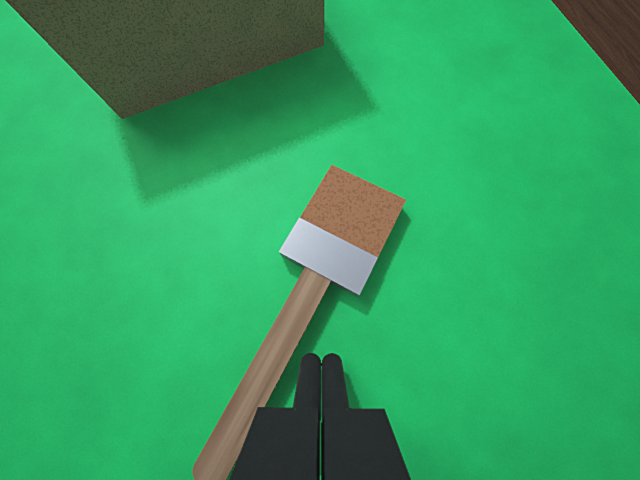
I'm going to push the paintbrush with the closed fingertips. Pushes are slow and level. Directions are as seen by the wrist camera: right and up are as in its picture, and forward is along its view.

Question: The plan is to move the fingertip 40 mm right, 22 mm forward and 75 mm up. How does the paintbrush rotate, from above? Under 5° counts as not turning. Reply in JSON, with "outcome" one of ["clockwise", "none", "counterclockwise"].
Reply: {"outcome": "counterclockwise"}

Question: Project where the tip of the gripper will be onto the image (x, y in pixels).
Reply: (382, 233)

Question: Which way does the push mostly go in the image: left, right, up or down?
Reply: up

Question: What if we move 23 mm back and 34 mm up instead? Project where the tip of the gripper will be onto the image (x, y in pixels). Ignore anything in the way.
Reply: (321, 314)
